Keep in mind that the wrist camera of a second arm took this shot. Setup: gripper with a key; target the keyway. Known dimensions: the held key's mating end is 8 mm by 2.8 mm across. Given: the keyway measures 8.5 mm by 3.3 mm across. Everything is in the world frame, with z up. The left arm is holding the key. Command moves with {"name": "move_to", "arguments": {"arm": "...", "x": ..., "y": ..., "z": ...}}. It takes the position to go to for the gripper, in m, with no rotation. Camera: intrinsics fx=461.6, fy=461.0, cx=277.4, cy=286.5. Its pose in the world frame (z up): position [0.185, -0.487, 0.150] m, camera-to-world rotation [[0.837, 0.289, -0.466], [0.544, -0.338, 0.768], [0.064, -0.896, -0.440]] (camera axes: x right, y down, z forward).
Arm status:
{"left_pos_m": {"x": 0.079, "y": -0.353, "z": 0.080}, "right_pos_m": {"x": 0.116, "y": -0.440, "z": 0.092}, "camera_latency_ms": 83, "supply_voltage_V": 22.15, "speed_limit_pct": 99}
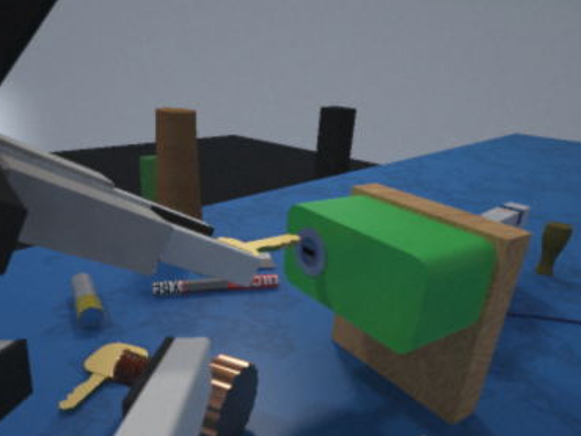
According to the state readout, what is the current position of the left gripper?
{"x": 0.079, "y": -0.353, "z": 0.080}
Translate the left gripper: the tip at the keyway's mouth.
{"name": "move_to", "arguments": {"arm": "left", "x": 0.082, "y": -0.348, "z": 0.073}}
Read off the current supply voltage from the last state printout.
22.15 V
